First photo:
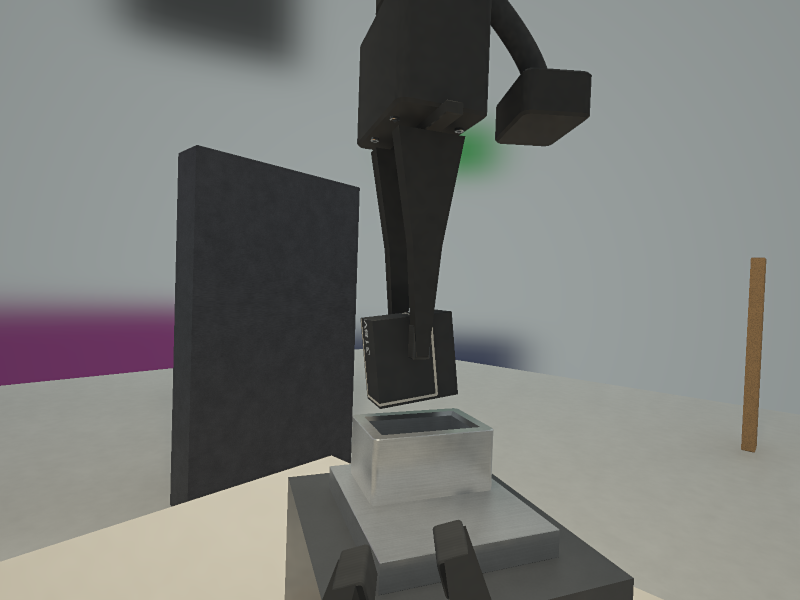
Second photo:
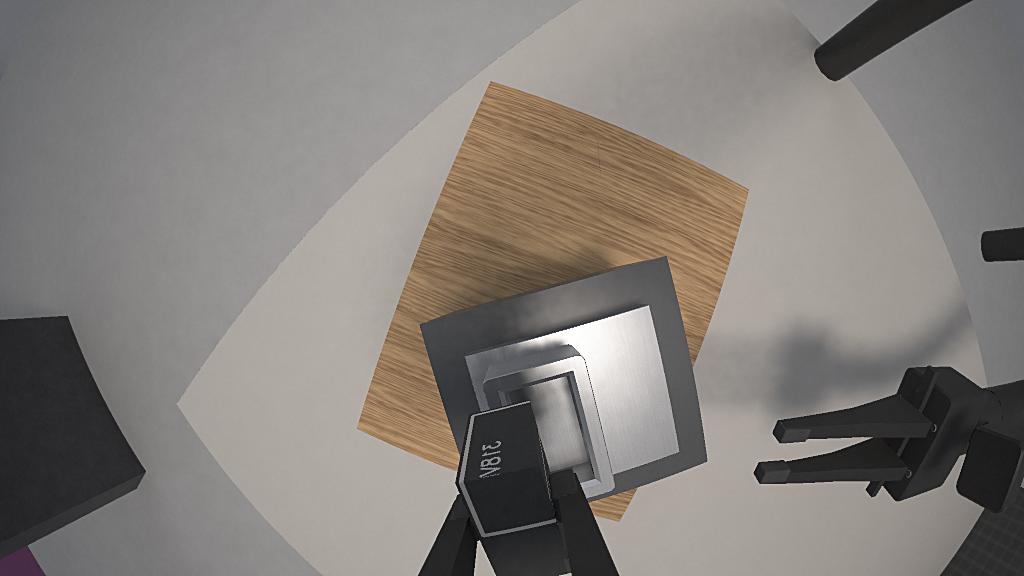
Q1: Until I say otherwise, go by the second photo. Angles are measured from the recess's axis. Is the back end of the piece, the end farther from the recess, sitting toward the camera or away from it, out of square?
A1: Away from it
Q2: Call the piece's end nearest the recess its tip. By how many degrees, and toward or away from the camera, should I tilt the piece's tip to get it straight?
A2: 7 degrees, away from the camera.
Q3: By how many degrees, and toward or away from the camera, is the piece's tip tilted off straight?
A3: 7 degrees, toward the camera.
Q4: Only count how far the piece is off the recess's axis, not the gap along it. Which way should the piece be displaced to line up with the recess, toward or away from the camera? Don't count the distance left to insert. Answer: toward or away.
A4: toward
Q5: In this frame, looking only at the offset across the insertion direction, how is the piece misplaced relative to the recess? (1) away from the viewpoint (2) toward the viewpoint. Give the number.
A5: 1
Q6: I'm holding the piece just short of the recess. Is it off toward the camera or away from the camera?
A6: It's off away from the camera.
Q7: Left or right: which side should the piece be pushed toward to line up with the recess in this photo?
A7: right
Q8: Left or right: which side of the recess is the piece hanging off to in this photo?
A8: left
